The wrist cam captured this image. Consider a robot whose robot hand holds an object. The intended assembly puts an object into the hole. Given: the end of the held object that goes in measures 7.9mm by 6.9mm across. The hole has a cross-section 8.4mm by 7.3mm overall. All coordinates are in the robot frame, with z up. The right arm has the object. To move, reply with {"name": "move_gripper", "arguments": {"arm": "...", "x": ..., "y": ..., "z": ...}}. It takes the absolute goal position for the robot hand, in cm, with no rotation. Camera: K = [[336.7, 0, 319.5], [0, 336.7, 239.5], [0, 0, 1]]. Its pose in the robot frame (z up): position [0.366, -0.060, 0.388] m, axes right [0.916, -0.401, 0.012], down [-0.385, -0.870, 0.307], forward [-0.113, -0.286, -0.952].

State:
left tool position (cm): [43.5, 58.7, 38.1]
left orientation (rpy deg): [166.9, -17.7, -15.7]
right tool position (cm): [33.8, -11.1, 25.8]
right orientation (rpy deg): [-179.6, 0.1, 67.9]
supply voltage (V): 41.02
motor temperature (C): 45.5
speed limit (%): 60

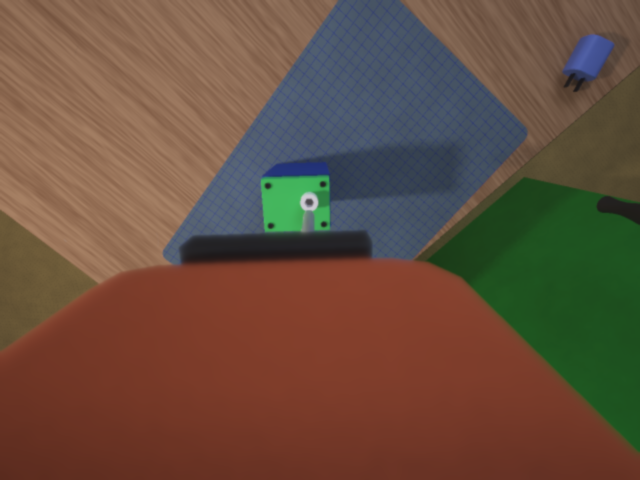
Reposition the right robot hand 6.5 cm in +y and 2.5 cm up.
{"name": "move_gripper", "arguments": {"arm": "right", "x": 33.8, "y": -4.6, "z": 28.3}}
